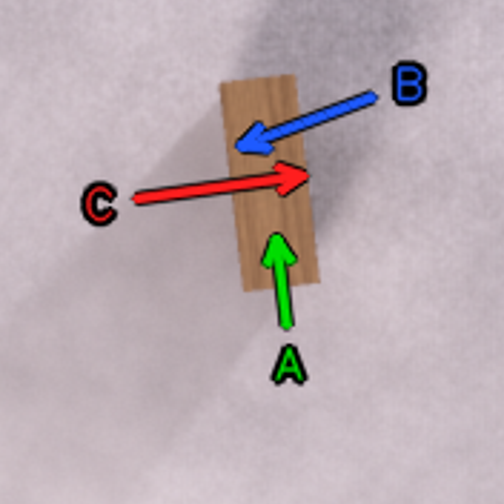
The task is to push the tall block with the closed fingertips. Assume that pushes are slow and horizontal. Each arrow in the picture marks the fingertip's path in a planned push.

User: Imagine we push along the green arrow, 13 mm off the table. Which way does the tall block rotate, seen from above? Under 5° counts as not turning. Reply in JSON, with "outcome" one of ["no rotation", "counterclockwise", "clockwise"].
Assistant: {"outcome": "no rotation"}

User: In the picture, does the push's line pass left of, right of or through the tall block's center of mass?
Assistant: Through it

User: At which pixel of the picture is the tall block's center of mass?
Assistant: (268, 179)

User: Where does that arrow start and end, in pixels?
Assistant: From (286, 324) to (276, 238)
